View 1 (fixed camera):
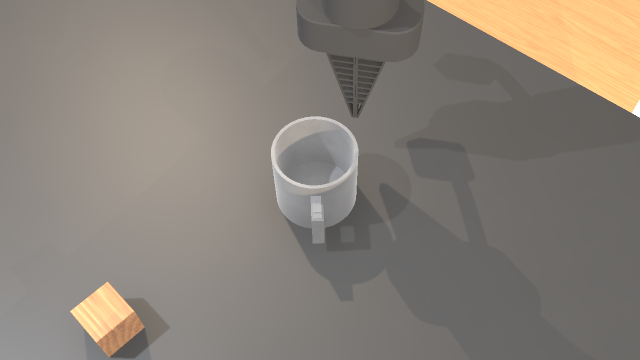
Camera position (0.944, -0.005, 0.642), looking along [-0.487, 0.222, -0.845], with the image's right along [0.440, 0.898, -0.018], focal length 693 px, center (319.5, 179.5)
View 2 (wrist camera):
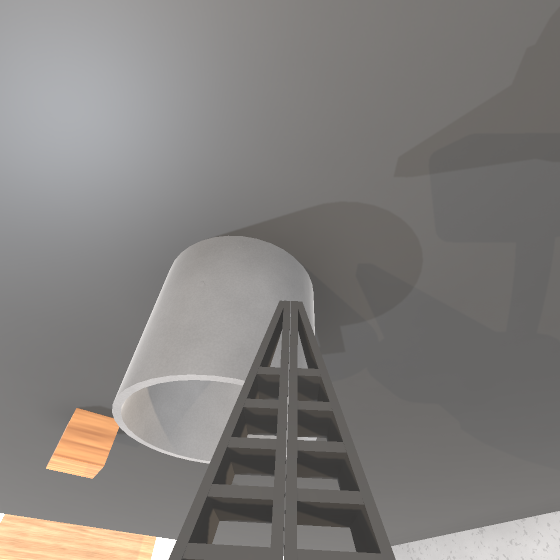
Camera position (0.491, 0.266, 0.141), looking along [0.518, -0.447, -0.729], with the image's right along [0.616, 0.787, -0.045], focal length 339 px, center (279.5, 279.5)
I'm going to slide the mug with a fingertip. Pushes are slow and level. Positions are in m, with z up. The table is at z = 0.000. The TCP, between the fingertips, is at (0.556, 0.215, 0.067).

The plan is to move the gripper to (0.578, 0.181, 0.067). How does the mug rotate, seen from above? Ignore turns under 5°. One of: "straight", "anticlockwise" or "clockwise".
straight

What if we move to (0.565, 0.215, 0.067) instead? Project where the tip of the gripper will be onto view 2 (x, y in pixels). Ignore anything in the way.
(305, 323)

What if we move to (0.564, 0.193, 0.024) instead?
(264, 267)

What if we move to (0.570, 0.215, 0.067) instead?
(314, 332)

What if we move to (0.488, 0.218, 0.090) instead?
(61, 181)

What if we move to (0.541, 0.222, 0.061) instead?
(280, 258)

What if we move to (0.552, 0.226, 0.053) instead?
(311, 257)

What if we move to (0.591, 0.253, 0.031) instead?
(418, 254)
